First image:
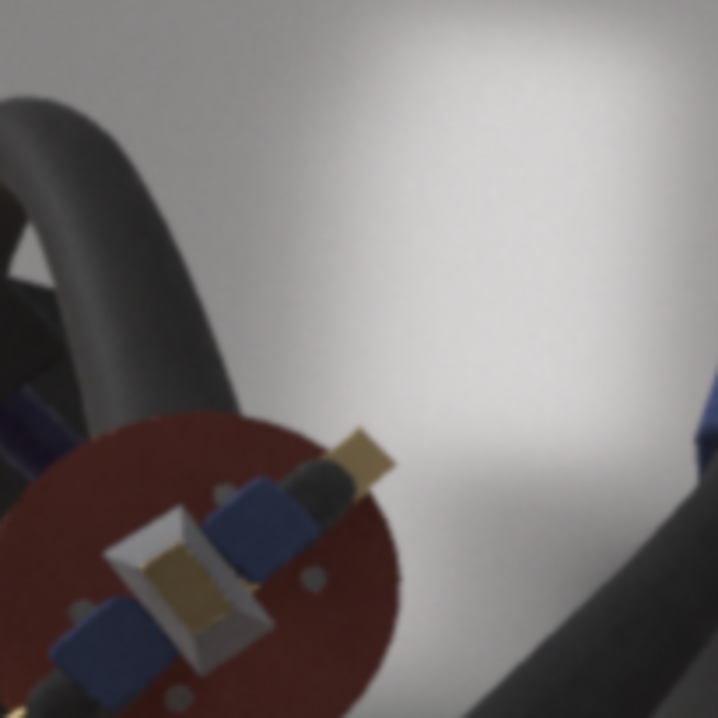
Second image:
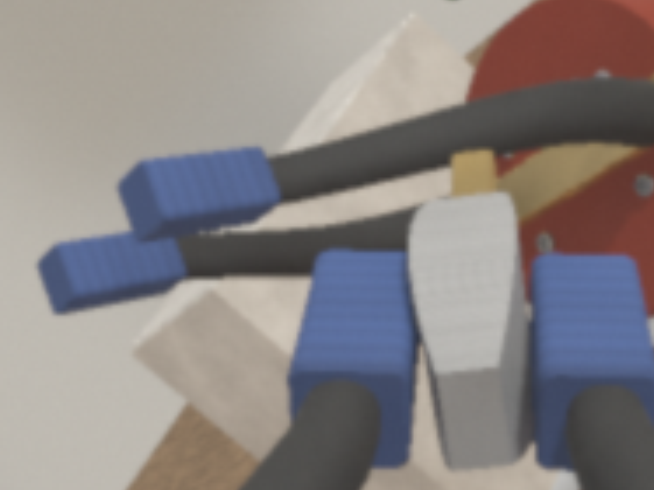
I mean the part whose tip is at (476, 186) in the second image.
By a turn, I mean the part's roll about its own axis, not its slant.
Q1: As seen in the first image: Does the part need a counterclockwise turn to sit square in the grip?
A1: Yes
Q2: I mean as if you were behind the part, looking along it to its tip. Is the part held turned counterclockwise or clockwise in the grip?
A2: Counterclockwise
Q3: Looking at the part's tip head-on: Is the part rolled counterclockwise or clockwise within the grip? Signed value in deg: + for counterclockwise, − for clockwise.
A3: -8
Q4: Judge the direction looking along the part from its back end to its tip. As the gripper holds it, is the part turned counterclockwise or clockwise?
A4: Counterclockwise
